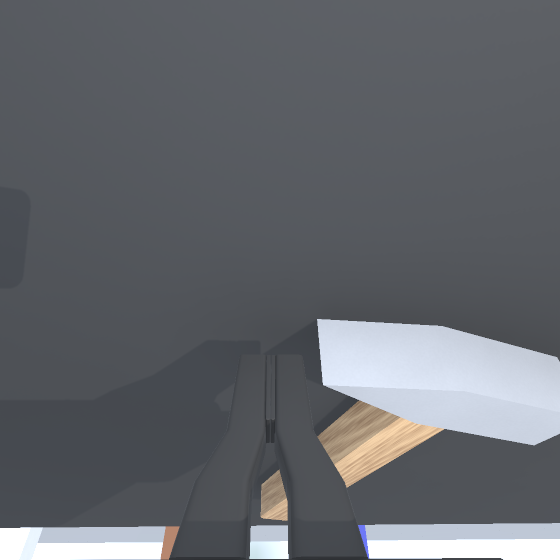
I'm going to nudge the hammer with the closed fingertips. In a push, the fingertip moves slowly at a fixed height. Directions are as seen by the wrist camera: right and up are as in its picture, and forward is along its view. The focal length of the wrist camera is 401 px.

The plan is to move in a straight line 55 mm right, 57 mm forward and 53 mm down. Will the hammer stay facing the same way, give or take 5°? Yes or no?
No

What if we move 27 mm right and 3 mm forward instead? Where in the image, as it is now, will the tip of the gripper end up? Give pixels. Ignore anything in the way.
[355, 366]

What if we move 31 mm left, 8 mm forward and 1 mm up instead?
[178, 361]

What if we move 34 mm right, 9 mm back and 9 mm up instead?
[385, 344]
